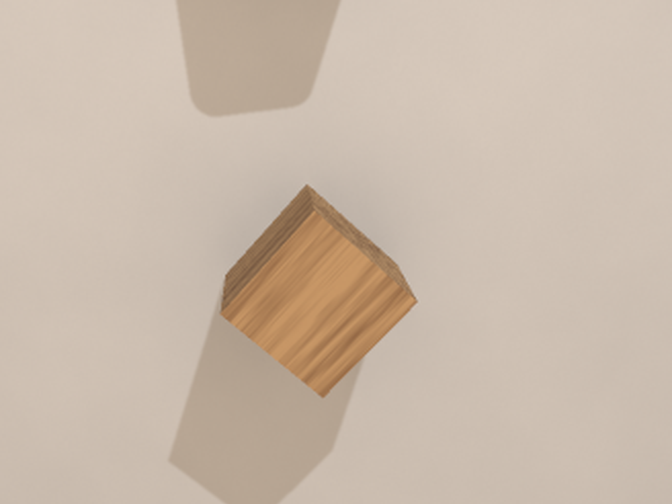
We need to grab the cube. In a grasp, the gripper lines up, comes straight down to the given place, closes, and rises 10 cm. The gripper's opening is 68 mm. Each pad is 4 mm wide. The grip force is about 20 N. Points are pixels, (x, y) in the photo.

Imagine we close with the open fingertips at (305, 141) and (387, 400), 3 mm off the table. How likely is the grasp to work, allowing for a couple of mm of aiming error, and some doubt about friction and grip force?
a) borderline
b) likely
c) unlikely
a
